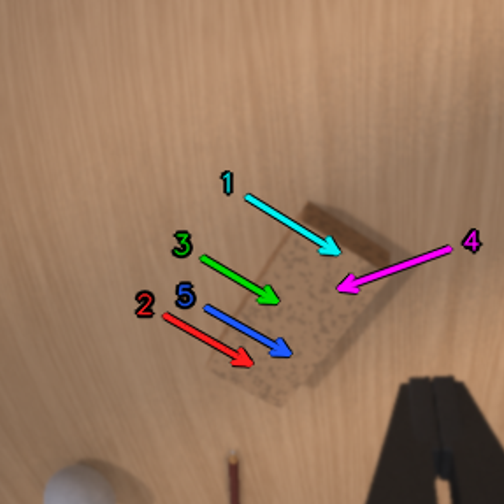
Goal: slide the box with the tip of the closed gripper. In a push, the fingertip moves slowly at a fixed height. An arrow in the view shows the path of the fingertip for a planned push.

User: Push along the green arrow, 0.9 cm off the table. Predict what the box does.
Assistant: It slides along with almost no turn.

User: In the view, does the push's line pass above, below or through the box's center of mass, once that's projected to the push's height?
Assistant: Through it

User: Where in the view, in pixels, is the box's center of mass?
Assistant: (292, 313)

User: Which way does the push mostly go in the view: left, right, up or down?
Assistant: right

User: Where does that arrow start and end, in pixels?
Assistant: From (203, 258) to (275, 301)
